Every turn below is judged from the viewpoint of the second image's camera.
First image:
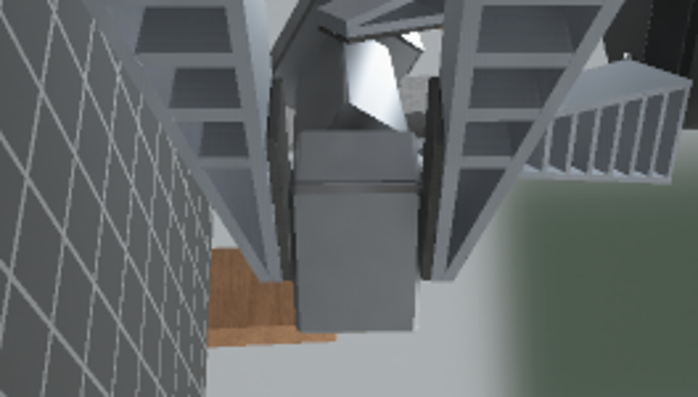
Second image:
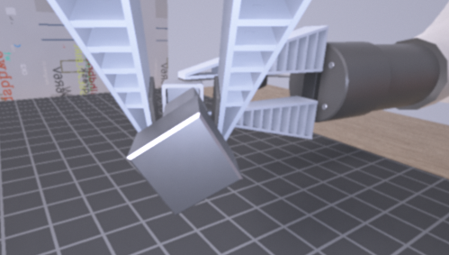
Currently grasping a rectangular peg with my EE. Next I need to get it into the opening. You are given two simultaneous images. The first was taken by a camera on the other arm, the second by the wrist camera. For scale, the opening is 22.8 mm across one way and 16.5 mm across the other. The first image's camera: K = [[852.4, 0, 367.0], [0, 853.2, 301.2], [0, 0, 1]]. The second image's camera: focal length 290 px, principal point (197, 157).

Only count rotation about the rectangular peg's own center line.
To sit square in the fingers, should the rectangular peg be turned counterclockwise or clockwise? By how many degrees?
clockwise, 31.9°
